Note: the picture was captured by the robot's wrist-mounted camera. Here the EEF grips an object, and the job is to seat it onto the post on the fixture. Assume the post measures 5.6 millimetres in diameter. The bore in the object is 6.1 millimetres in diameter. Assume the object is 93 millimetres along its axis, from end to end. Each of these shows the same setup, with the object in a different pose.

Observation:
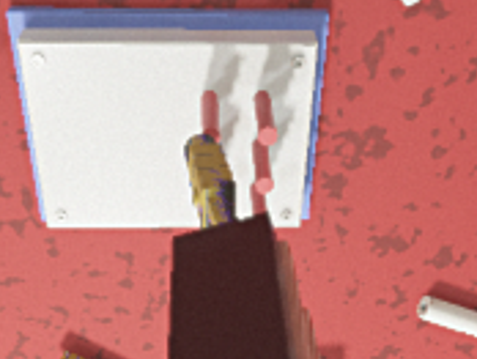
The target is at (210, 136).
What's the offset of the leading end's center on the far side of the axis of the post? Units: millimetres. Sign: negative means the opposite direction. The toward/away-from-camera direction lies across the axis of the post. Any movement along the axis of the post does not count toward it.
2
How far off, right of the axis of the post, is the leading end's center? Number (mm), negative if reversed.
-3
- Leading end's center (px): (200, 150)

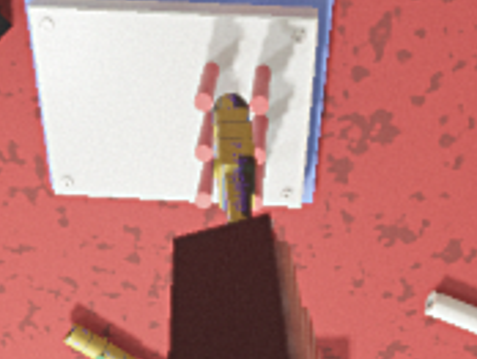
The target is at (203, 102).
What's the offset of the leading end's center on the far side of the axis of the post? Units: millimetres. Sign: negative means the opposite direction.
-5
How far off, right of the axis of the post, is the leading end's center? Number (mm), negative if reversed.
8
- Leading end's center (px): (231, 109)

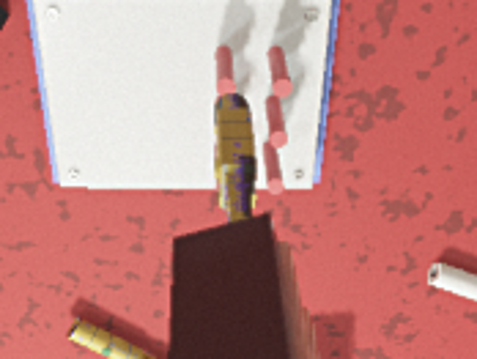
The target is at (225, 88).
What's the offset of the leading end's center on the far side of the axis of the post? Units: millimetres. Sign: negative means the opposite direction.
1
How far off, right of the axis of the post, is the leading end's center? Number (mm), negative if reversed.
1
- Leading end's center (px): (231, 109)

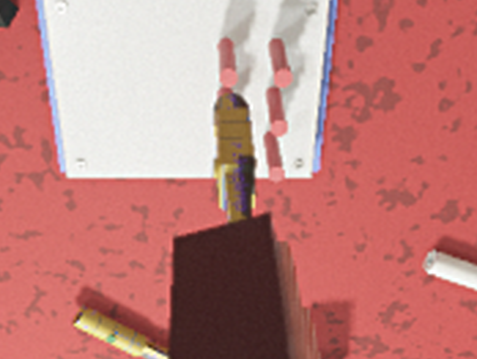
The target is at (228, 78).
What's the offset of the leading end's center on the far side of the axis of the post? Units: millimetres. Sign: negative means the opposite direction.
0
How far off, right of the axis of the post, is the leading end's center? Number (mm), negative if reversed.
0
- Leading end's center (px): (231, 109)

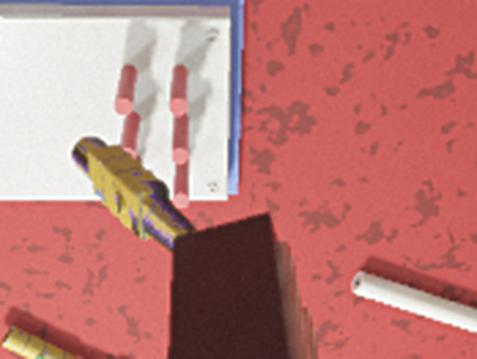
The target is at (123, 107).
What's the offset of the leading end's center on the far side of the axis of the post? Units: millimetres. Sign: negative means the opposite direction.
3
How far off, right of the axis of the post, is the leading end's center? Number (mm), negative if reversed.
-7
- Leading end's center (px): (89, 153)
